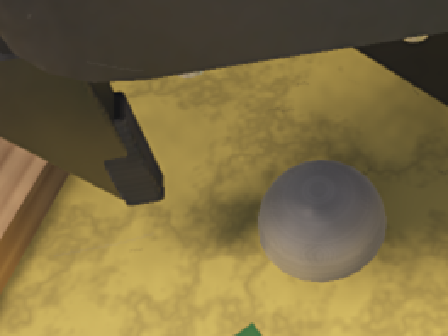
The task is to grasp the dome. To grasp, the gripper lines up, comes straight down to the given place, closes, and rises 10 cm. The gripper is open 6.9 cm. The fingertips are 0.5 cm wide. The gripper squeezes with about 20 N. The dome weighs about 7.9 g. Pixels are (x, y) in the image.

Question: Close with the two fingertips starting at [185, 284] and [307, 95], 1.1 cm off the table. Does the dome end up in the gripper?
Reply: No
